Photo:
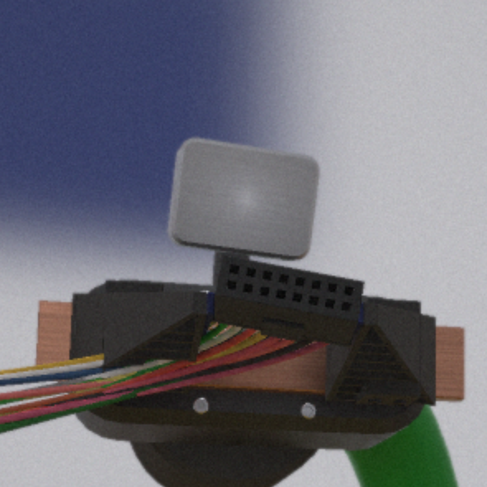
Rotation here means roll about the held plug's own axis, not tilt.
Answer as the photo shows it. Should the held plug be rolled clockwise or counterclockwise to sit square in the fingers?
Counterclockwise
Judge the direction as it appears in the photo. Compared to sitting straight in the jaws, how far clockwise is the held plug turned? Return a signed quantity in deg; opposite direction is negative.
+8.8
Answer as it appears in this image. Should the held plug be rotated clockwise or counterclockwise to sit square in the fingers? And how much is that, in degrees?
8.8 degrees counterclockwise
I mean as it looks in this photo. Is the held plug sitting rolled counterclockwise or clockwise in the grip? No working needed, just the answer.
Clockwise
